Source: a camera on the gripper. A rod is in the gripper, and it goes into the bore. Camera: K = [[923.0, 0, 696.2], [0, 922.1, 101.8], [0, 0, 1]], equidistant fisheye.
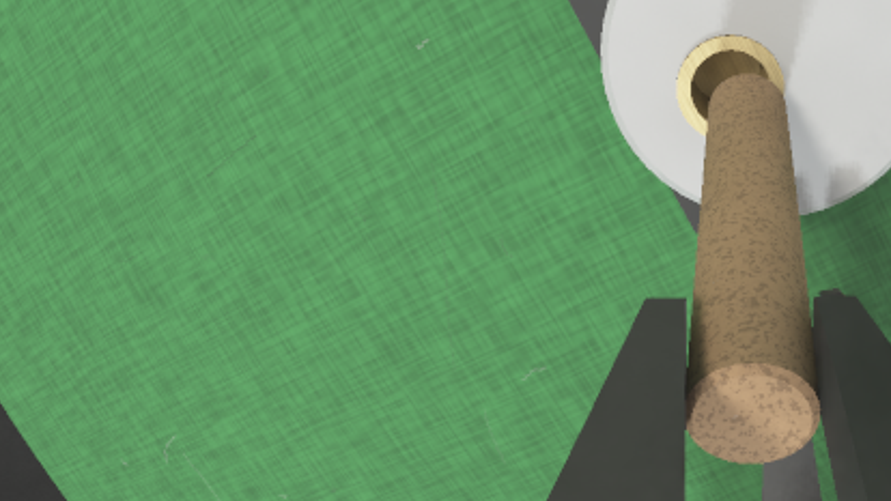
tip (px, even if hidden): (747,108)
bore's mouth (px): (730,89)
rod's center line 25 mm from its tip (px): (748,158)
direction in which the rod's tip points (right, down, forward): [0.04, -0.38, 0.93]
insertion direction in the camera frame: [0.00, -0.19, 0.98]
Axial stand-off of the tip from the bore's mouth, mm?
Can't tell exactly from nearly end-on: about 0 to 18 mm. A side view would settle it.
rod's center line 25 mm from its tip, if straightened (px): (754,134)
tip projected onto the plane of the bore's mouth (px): (745,102)
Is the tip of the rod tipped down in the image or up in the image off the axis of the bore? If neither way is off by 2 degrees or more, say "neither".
up
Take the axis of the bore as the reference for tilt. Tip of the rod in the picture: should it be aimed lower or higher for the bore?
lower
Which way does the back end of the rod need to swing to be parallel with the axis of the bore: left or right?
right
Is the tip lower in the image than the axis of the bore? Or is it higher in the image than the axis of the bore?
lower
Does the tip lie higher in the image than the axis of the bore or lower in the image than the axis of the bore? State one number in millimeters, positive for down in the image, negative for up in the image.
2.8
